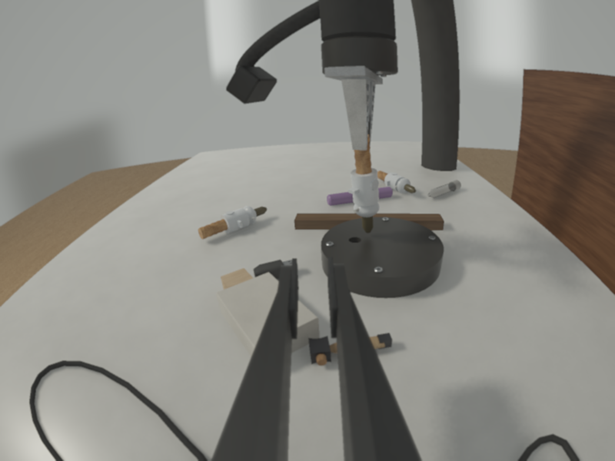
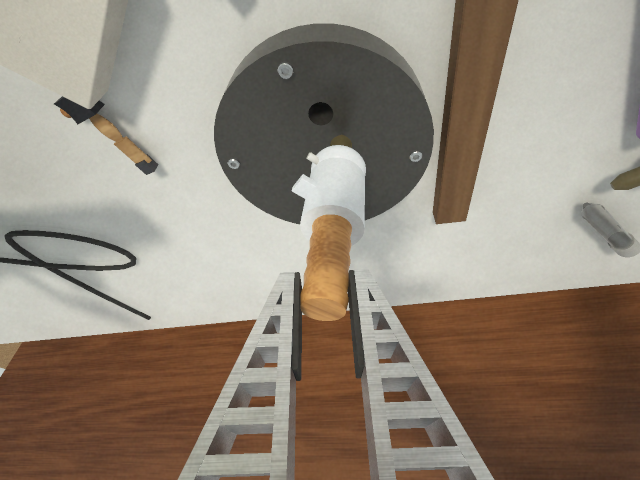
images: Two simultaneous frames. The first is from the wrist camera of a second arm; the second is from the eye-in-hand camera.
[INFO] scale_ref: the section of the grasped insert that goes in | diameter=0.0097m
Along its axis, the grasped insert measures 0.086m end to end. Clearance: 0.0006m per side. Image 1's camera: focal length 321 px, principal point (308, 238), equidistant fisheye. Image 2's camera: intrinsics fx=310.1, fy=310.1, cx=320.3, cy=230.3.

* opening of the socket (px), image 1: (354, 239)
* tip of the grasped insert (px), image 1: (368, 231)
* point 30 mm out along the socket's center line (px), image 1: (354, 207)
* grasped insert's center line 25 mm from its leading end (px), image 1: (366, 206)
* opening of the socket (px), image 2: (320, 114)
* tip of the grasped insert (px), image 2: (341, 139)
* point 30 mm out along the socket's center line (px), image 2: (318, 156)
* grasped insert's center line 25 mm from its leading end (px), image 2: (338, 172)
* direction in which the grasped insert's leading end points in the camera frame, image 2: [0.10, -0.73, 0.67]
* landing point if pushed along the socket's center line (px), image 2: (341, 134)
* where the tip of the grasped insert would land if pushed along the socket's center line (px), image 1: (368, 236)
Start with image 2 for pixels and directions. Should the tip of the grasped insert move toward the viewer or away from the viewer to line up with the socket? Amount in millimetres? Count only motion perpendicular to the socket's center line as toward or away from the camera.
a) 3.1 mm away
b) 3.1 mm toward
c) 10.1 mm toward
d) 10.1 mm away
c
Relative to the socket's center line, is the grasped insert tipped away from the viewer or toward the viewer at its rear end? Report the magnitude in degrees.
3° toward
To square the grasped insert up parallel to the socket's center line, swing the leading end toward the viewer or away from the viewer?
toward
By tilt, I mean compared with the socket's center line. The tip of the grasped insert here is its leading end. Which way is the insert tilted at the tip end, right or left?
Right
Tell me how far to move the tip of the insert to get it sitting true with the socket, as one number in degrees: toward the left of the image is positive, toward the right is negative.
5°
